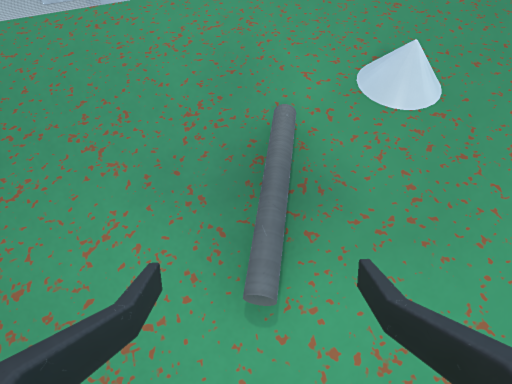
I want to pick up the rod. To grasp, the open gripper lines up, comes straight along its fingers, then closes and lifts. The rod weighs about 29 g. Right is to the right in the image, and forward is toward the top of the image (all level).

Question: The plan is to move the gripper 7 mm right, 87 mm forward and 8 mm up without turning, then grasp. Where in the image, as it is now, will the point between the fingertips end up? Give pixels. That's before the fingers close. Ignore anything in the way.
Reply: (271, 104)

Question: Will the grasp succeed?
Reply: No
